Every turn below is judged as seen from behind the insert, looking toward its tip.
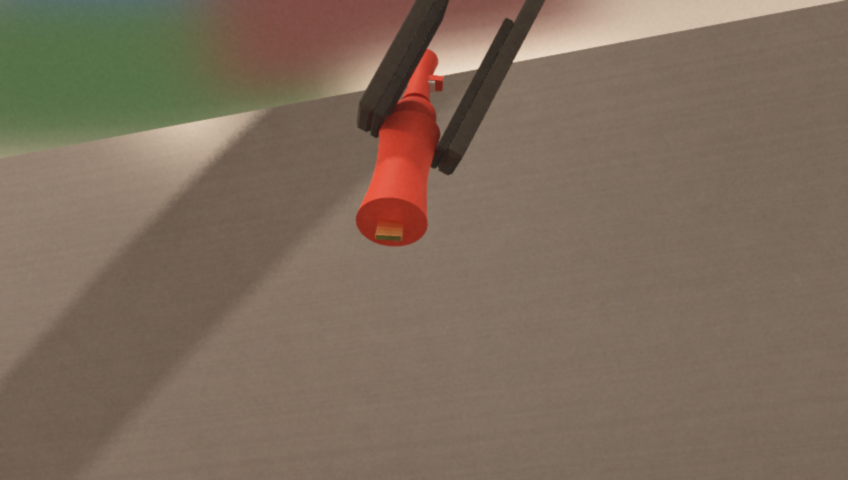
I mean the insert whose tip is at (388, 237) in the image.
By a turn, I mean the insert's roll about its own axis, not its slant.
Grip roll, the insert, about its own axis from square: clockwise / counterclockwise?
clockwise
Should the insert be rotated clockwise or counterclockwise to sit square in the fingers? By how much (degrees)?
23° counterclockwise
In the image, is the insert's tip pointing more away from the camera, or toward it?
toward
